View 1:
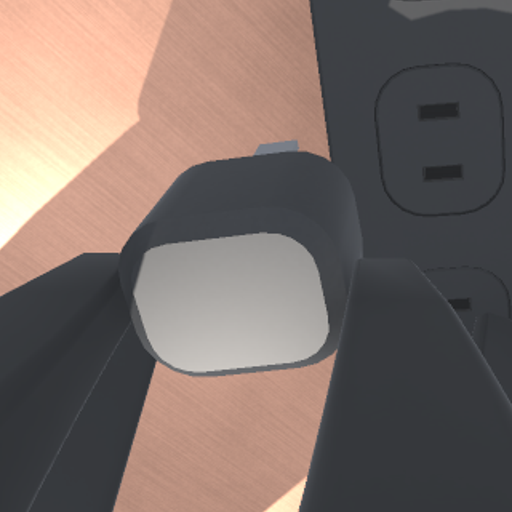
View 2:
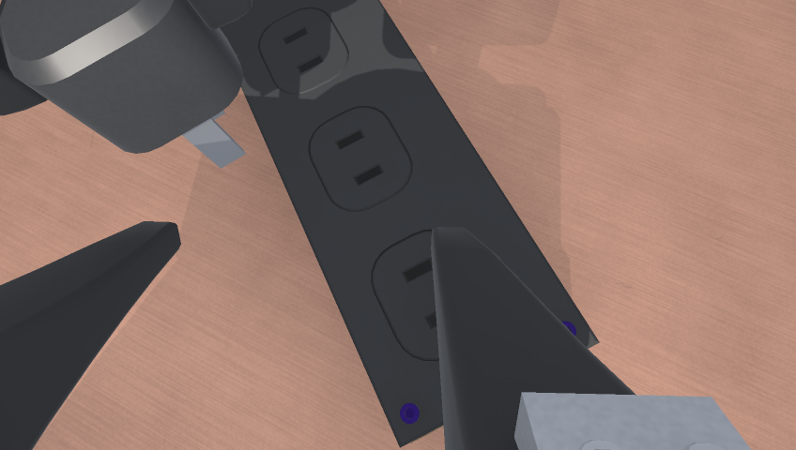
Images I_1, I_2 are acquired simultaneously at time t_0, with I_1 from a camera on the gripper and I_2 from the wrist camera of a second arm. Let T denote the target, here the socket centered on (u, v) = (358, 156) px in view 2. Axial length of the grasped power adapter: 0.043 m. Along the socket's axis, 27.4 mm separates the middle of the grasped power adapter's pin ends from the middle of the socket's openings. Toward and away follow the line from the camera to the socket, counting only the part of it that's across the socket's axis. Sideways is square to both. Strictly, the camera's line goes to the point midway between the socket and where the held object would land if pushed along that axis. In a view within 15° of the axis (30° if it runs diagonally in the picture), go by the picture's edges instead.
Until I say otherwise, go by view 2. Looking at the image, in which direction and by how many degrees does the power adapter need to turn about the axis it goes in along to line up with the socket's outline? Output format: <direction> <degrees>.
clockwise 3
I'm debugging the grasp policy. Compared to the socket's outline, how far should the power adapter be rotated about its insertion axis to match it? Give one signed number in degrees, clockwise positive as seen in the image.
3°
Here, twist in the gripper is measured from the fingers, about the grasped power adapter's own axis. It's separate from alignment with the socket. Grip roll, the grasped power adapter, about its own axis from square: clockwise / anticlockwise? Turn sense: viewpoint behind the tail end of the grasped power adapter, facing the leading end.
Anticlockwise
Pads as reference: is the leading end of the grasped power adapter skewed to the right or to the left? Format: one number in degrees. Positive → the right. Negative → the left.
0
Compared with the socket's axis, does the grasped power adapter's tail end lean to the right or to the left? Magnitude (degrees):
0°
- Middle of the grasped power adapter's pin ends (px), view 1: (287,181)
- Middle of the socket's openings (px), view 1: (440,143)
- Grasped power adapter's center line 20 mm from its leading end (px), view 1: (265,229)
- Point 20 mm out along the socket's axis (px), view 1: (441,178)
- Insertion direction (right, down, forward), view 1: [0.02, -0.43, 0.90]
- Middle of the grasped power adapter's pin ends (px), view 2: (222,138)
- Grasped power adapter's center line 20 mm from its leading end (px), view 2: (169,86)
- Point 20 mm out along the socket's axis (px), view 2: (339,118)
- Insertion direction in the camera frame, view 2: [0.16, 0.33, 0.93]
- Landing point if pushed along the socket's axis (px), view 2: (271,187)
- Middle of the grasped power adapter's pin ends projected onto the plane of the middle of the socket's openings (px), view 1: (308,132)
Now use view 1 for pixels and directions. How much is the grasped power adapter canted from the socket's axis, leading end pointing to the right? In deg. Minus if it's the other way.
0
